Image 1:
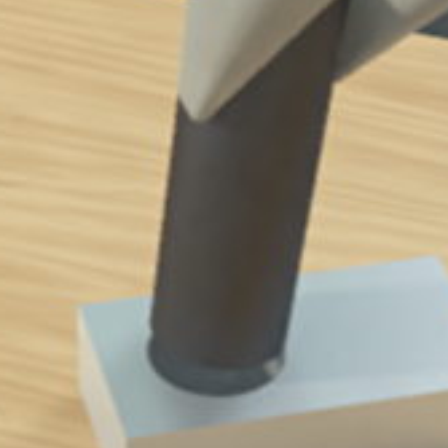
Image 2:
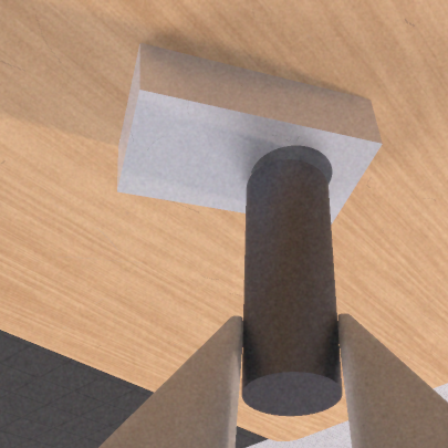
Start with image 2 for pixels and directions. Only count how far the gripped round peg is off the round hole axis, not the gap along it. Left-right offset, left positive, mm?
1.7 mm
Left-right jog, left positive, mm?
-1.7 mm
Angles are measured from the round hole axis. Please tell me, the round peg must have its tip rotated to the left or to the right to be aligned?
To the left.
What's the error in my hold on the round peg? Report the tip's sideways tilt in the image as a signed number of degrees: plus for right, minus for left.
5°
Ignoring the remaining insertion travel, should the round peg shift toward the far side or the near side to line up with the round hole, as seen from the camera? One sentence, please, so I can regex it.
It should shift toward the near side.
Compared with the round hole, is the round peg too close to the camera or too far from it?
Too far
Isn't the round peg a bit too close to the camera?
No
